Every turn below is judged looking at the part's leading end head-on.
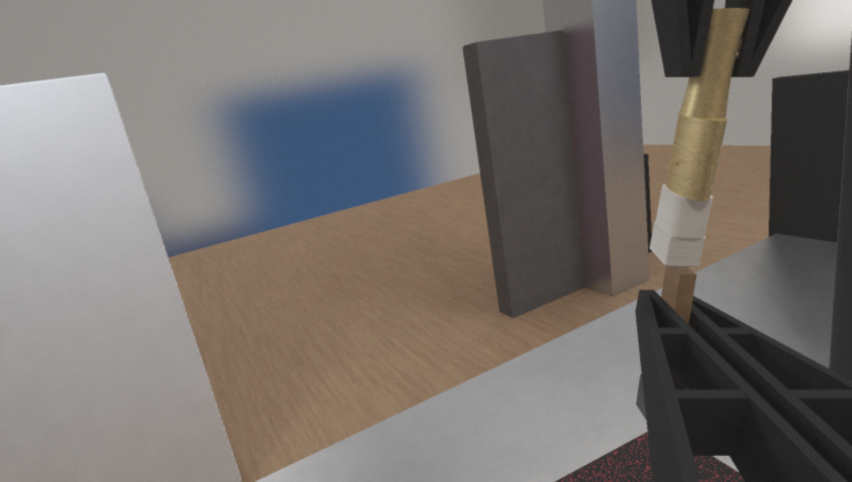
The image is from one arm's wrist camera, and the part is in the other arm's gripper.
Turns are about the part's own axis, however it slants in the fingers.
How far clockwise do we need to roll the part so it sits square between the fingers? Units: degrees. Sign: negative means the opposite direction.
9
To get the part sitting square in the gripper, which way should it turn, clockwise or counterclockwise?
clockwise
